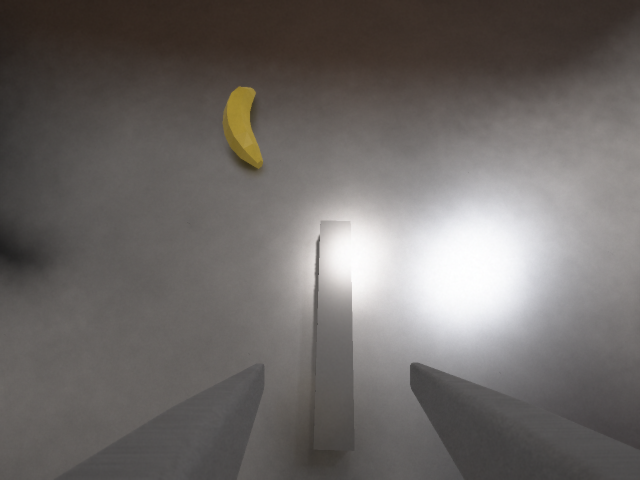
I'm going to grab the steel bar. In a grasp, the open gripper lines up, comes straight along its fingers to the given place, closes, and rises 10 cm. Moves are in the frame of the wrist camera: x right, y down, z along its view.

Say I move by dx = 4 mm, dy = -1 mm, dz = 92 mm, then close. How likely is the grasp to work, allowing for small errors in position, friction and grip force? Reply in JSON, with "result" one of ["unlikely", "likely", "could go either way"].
{"result": "could go either way"}
